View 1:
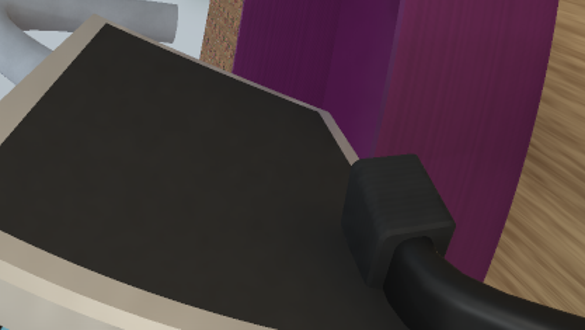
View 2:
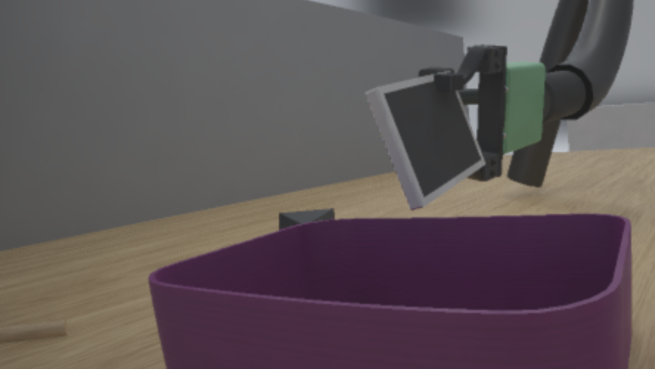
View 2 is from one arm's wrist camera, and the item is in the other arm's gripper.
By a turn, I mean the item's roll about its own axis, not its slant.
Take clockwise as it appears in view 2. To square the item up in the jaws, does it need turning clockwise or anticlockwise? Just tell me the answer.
Clockwise
